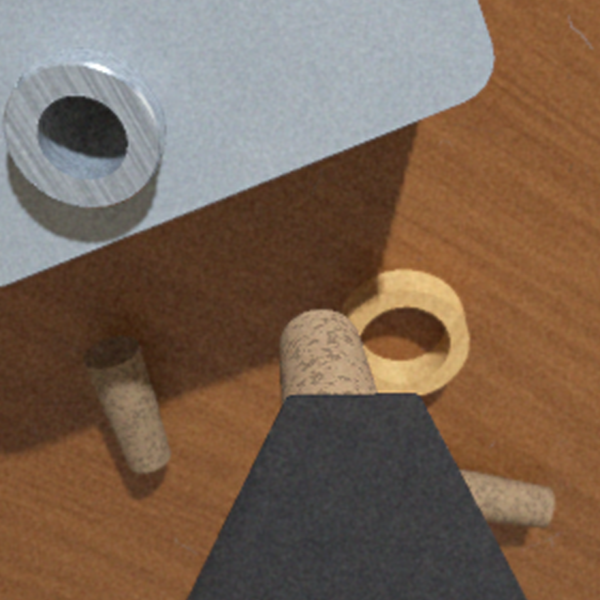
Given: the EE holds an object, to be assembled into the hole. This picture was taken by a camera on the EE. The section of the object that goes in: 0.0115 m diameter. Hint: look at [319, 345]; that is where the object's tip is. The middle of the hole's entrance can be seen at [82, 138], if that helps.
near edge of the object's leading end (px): [329, 310]
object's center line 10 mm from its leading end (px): [327, 389]

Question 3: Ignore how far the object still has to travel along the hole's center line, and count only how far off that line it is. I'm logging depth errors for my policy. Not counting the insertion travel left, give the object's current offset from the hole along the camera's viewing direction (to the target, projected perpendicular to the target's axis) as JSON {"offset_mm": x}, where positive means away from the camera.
{"offset_mm": 5.0}

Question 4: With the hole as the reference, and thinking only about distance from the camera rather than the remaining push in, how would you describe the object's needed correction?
Closer to the camera
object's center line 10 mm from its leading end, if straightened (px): [320, 393]

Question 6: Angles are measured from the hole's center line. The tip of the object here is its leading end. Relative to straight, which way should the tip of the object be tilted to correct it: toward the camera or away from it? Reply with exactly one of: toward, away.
toward

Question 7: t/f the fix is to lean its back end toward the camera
false
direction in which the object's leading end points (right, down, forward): [-0.13, -0.56, 0.82]
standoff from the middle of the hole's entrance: 31.7 mm
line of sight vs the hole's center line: 26°
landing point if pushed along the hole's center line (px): [319, 226]

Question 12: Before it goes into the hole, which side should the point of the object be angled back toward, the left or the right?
It should be angled back toward the right.
